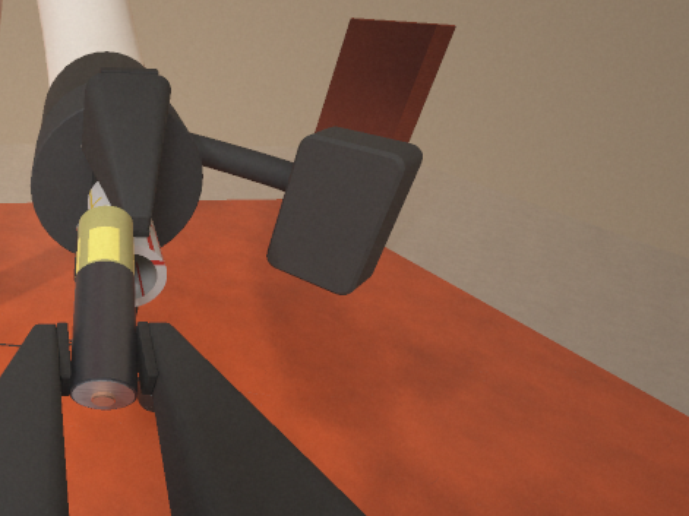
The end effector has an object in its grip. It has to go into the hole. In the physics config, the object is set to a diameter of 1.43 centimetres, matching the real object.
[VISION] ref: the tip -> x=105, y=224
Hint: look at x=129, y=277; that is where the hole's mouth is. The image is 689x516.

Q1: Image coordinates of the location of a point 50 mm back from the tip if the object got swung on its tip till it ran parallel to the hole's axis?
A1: x=121, y=346
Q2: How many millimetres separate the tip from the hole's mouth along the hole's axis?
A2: 2.1 mm
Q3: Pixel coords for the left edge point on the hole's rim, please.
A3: x=102, y=281
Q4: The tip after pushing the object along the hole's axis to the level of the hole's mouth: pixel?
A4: x=105, y=221
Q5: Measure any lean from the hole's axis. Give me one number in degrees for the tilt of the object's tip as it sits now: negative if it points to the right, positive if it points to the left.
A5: -6°
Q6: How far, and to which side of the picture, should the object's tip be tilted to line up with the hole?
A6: 6° to the left
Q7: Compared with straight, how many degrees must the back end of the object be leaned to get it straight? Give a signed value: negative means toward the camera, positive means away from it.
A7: -17°
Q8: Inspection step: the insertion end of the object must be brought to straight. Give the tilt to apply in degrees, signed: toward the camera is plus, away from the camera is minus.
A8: -17°
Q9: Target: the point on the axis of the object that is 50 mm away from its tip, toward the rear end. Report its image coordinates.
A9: x=103, y=396
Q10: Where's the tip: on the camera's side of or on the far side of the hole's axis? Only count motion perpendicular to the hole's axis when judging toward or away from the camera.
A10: Camera's side
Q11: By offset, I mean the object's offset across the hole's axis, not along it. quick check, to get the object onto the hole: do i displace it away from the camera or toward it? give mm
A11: away from the camera, 19.1 mm
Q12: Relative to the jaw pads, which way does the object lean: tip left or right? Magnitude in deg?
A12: Right, 6°
